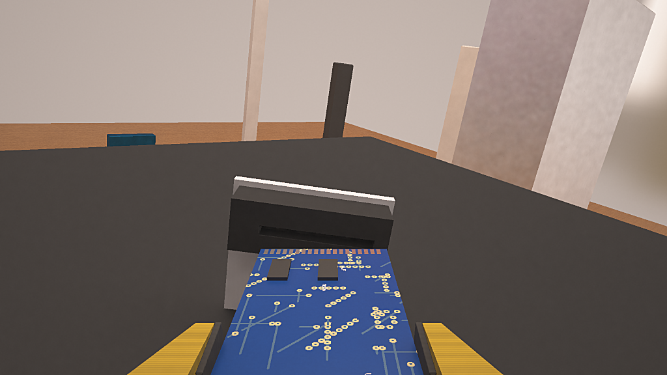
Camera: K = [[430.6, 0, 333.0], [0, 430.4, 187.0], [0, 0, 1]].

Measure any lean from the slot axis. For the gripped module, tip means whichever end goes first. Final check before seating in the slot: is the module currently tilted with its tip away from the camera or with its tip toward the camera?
It is tilted with its tip 3° away from the camera.
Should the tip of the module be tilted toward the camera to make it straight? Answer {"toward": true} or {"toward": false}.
{"toward": true}
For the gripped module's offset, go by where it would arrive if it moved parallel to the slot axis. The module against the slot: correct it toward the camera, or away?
away
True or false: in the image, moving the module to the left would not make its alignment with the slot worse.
True
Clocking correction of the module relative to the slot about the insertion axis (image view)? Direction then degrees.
CW 8 deg
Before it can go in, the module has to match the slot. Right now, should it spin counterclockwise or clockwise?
clockwise
